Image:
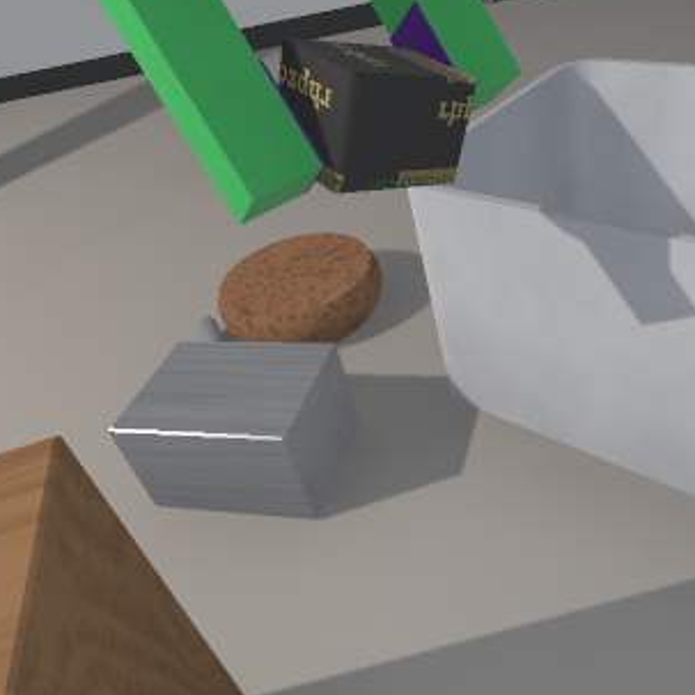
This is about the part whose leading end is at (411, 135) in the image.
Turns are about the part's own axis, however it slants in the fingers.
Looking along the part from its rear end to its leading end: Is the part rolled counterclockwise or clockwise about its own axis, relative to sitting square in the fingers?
Counterclockwise
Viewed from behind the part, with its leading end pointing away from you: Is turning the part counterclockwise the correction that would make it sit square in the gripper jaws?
No
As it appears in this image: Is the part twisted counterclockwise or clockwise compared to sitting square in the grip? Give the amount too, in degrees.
Clockwise, 20.9 degrees
